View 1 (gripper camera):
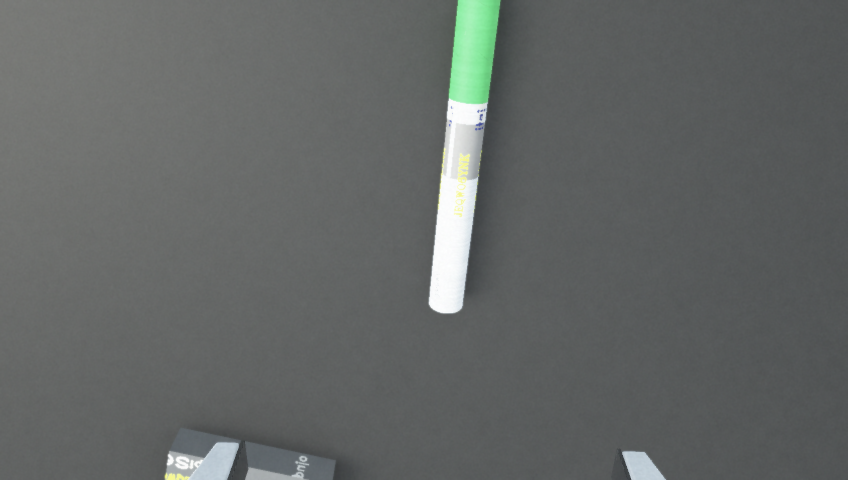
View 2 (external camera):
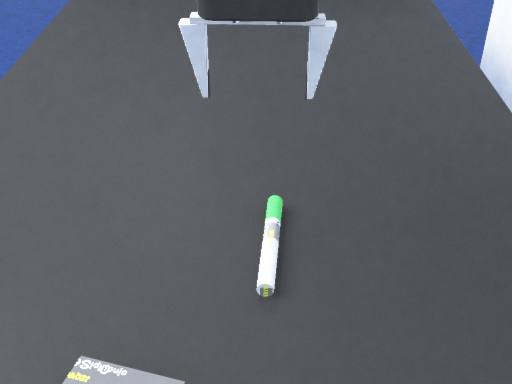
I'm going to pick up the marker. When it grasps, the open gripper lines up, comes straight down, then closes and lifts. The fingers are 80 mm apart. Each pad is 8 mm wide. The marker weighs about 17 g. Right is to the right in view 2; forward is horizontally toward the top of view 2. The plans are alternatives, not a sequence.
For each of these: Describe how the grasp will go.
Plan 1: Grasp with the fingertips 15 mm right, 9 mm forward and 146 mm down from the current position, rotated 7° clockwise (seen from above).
The fingers miss it, and close on air.
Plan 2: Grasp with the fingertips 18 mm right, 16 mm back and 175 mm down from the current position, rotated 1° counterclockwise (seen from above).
A finger hits the table on the way in.
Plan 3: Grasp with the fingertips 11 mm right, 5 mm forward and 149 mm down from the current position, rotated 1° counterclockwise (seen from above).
The fingers miss it, and close on air.
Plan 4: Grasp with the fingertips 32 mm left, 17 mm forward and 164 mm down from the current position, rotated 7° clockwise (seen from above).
A finger hits the marker on the way in.
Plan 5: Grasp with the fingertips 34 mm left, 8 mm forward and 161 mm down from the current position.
A finger hits the marker on the way in.
